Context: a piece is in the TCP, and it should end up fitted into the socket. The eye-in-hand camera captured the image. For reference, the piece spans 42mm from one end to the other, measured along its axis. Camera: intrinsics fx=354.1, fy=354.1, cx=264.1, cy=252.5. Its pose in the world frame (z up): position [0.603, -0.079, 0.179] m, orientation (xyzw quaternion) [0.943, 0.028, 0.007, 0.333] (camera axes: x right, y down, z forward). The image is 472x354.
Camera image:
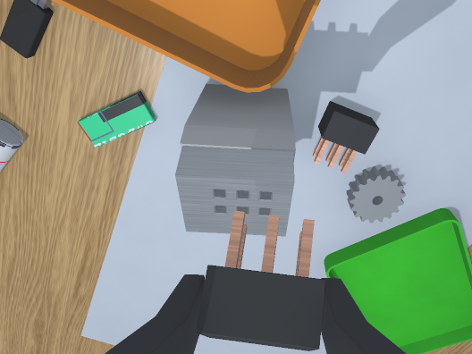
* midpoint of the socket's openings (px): [242, 203]
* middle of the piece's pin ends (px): [273, 223]
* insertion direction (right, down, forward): [0.02, -0.81, 0.59]
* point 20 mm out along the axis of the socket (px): [240, 232]
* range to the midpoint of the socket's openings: 19.1 cm
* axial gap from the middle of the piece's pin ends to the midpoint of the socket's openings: 47.8 mm
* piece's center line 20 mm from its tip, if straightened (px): [273, 269]
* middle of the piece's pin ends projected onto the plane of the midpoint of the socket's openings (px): [274, 141]

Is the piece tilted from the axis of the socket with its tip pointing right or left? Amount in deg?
5° right

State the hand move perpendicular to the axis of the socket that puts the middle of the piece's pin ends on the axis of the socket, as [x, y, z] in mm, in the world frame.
[-13.7, -38.6, -10.3]

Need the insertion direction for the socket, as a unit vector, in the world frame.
[0.00, 0.26, -0.97]

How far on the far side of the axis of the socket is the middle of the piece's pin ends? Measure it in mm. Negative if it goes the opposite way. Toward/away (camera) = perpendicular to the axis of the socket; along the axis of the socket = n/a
-40.0

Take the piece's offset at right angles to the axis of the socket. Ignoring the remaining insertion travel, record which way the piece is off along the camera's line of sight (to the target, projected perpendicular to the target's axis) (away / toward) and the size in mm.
Toward, 40.0 mm

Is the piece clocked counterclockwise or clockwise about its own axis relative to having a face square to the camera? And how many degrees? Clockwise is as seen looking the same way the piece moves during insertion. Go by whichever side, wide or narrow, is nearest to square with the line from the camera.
2° counterclockwise

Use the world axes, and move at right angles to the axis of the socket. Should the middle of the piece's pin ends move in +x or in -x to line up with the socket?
-x

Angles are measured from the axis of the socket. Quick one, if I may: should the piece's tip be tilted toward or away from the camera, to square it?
Away

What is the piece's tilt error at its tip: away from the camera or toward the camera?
The tip is off by 20° toward the camera.

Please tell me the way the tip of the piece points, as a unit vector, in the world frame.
[0.09, 0.57, -0.82]
